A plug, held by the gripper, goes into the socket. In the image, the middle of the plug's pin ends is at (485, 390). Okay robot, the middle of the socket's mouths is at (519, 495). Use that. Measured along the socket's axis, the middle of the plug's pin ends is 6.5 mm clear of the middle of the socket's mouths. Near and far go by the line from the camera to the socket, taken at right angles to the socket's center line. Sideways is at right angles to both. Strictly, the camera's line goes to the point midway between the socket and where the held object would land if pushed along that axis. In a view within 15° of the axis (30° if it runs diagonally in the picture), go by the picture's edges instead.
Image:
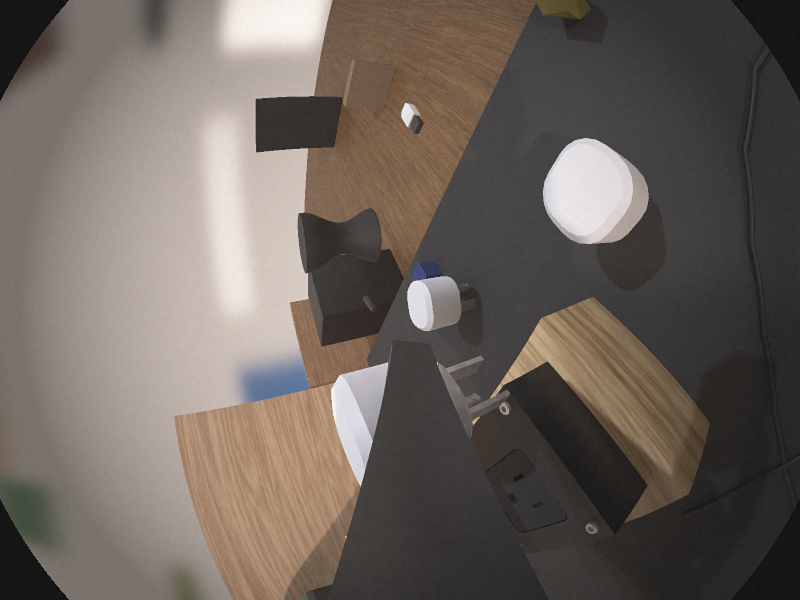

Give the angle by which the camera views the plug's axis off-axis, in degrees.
54
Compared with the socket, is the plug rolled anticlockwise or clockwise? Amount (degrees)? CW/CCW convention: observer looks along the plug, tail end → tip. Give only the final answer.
1° clockwise
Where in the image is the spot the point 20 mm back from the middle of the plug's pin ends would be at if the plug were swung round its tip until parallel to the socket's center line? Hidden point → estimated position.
(427, 415)
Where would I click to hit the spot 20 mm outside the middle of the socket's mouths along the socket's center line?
(475, 526)
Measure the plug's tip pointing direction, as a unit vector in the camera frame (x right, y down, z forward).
[0.89, -0.17, 0.42]
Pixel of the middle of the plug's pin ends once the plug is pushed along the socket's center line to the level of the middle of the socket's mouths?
(500, 382)
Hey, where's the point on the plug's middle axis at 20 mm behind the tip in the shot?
(427, 414)
